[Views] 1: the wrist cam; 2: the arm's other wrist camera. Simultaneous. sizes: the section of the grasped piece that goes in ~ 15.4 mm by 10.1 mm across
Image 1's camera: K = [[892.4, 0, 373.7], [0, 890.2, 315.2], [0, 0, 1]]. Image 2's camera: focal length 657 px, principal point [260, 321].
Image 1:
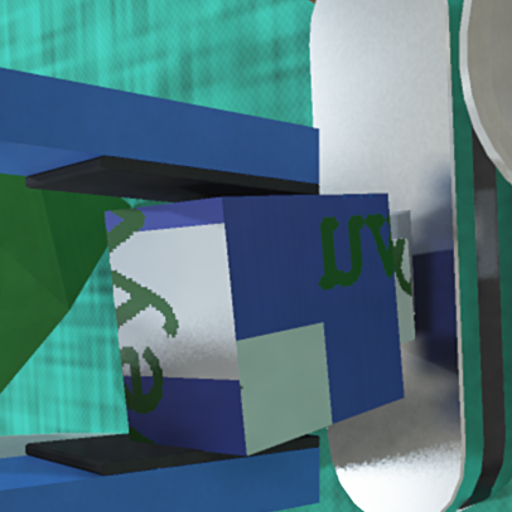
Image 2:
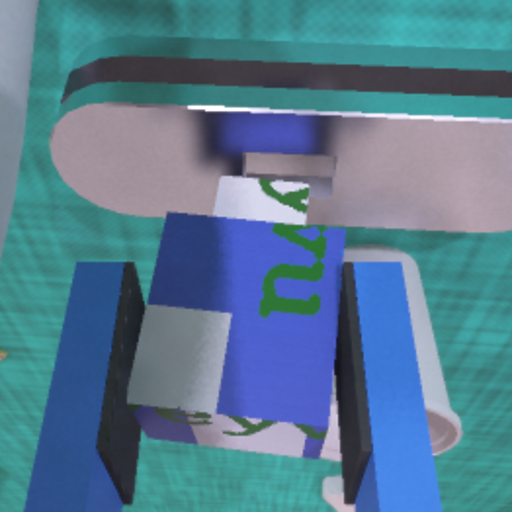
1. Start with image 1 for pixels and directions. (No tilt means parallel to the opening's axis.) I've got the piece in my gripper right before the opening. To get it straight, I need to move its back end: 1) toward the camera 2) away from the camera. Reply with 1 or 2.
2
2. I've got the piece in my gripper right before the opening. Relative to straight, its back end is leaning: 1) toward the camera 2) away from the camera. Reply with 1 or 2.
1
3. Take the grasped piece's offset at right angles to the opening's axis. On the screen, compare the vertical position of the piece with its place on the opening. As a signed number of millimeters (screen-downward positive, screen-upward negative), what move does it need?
-4 mm
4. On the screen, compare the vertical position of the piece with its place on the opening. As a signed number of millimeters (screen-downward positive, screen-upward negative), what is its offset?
+4 mm
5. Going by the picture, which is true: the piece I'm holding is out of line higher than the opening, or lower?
lower
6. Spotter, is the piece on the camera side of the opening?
Yes
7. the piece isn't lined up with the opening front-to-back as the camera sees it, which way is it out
forward, toward the camera
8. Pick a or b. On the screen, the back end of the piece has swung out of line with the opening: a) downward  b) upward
a
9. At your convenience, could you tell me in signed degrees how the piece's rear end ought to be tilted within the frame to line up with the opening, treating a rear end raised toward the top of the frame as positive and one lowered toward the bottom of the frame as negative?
+4°
